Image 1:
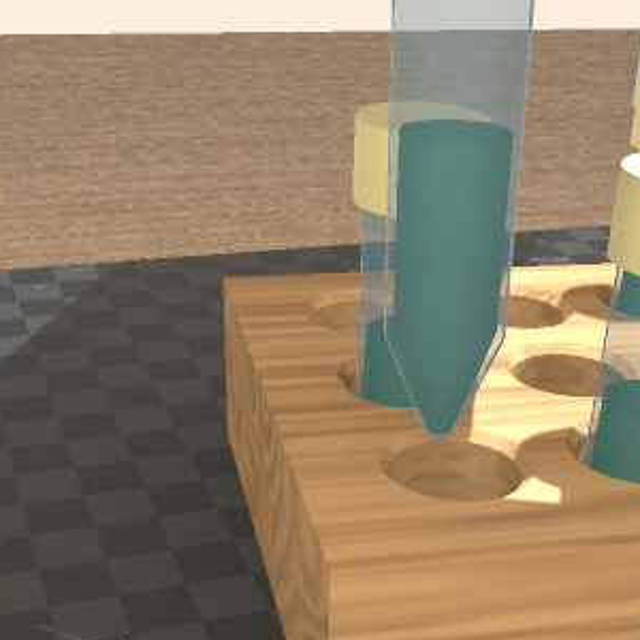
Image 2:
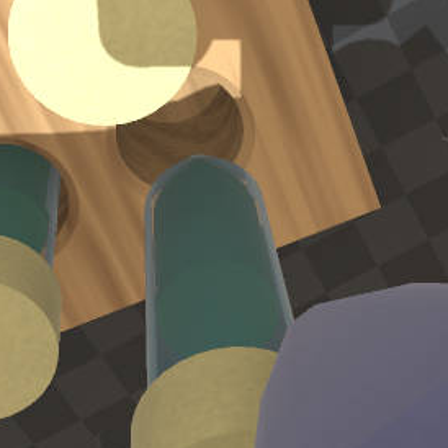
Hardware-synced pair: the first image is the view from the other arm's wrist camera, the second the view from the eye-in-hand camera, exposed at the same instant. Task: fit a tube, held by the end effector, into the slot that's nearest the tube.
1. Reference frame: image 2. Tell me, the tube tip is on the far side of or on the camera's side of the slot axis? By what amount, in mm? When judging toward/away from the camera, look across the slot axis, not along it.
Far side, 3.3 mm

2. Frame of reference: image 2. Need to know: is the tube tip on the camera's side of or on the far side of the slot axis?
Far side

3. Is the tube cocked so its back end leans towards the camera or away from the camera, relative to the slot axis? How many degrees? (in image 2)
Away, 1 deg

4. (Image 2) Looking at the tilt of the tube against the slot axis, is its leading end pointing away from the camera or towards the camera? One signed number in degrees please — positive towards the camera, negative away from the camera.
1

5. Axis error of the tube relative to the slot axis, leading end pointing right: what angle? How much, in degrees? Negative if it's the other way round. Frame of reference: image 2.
2

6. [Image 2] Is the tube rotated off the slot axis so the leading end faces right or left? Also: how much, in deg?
Right, 2 deg
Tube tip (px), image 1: (438, 434)
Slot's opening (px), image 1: (456, 461)
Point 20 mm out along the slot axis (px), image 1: (468, 335)
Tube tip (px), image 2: (198, 166)
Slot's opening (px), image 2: (180, 136)
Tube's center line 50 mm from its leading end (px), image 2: (223, 354)
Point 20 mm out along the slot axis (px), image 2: (190, 188)
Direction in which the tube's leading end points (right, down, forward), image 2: [-0.08, -0.43, 0.90]
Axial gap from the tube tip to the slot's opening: 5.4 mm
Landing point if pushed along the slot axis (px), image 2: (195, 153)
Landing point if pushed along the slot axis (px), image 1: (436, 466)

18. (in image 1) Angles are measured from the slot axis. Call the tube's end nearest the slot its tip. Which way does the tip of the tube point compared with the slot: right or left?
Right

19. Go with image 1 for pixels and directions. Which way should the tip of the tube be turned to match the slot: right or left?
Left

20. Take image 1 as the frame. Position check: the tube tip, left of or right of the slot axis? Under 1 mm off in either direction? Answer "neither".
Left
